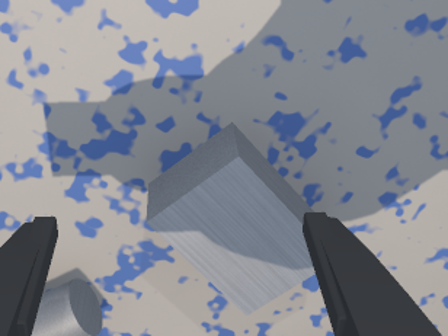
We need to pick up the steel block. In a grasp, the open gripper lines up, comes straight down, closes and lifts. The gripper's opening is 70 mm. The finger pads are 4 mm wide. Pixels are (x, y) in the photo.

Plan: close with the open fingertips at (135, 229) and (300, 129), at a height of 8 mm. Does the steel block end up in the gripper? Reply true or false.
true
